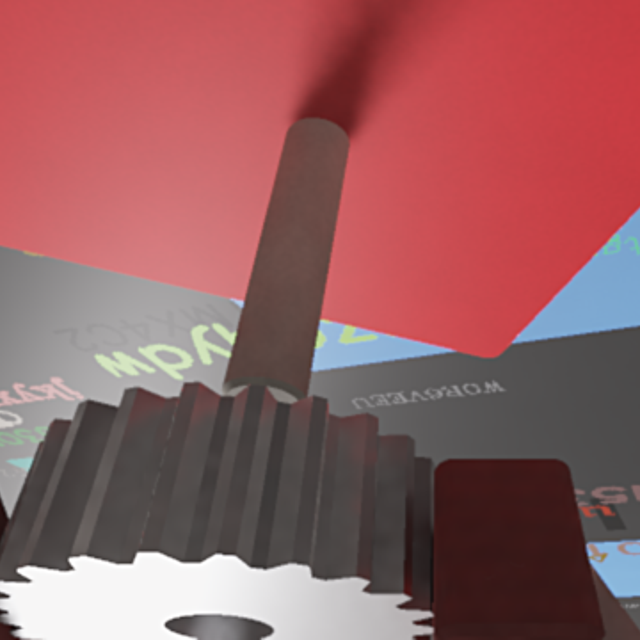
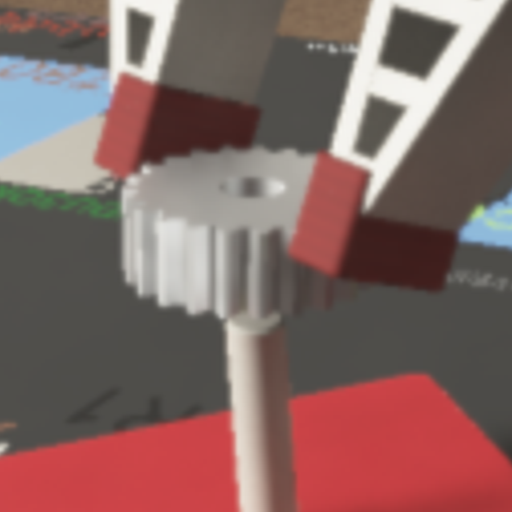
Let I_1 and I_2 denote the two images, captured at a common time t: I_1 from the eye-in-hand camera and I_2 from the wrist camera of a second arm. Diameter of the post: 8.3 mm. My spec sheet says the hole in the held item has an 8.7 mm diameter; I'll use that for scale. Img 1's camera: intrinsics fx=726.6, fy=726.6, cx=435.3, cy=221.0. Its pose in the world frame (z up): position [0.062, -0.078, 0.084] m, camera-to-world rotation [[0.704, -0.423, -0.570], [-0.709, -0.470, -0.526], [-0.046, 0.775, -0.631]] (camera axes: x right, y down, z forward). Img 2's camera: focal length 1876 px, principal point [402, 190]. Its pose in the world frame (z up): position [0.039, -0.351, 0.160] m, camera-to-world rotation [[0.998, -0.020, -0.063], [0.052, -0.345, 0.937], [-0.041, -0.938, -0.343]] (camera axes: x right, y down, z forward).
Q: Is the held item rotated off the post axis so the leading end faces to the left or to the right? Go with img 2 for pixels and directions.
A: left
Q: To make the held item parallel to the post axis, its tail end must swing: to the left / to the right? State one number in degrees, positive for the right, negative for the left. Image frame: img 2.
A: -4.4
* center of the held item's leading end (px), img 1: [246, 480]
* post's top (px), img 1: [263, 401]
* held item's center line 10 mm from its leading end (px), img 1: [224, 600]
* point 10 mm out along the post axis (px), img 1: [241, 506]
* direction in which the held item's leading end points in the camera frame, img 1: [0.00, -0.73, 0.68]
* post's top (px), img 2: [255, 319]
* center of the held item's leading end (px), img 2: [251, 268]
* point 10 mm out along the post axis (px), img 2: [250, 253]
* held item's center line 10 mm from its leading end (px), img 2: [252, 201]
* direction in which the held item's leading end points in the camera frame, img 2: [-0.04, 0.94, 0.34]
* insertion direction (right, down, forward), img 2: [0.04, 0.94, 0.34]
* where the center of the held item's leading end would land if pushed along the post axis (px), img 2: [255, 319]
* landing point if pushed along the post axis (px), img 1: [262, 402]
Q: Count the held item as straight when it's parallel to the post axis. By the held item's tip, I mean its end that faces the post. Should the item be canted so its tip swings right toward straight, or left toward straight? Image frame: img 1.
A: Right
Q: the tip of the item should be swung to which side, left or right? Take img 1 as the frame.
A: right
